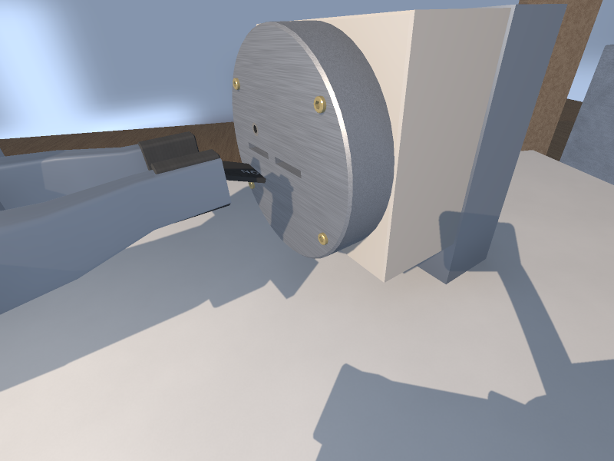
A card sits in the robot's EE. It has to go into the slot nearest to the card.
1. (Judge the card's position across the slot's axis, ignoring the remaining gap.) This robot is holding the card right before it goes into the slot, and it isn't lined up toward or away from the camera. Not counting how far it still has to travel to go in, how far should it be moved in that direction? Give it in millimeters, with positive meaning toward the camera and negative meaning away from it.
-3.9 mm
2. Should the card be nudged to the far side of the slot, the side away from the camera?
Yes
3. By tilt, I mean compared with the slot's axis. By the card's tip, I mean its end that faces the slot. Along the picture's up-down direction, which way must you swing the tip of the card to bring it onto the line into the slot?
Upward
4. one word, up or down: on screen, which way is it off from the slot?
up
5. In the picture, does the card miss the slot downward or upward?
It misses upward in the picture.
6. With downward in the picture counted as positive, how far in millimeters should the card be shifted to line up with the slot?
+1.2 mm
